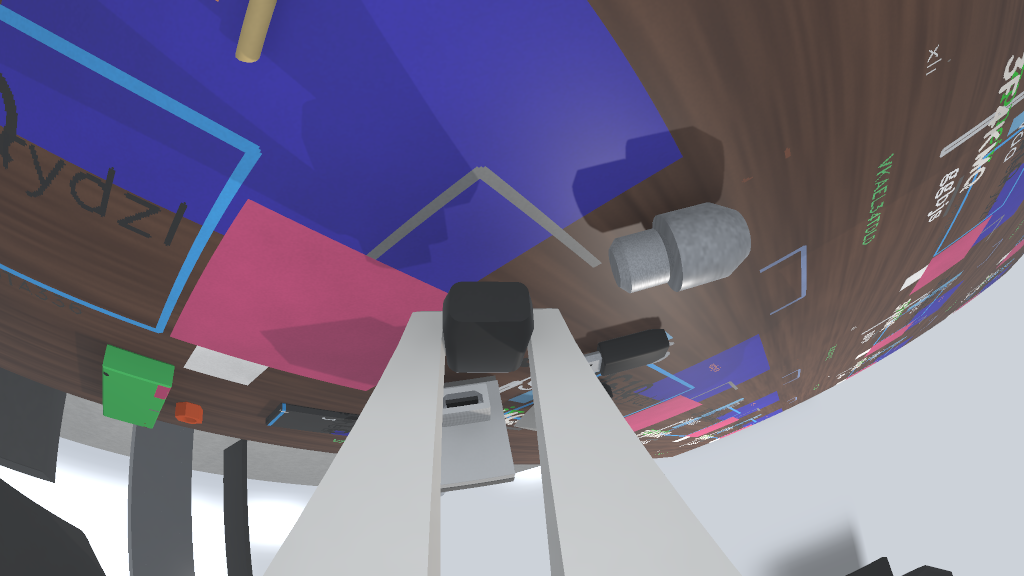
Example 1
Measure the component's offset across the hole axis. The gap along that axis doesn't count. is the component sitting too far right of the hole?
yes

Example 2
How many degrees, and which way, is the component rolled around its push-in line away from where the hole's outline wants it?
8° clockwise.

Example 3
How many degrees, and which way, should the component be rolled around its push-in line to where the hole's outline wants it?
8° counterclockwise.

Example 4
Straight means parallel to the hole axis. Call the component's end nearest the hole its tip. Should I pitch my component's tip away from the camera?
No.

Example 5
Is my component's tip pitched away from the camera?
Yes.

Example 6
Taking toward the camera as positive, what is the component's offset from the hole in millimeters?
2.0 mm

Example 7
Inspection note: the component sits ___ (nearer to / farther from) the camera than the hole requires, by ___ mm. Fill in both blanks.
Nearer to, 2.0 mm

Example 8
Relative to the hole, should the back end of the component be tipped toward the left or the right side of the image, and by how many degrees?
Toward the left side, 3 degrees
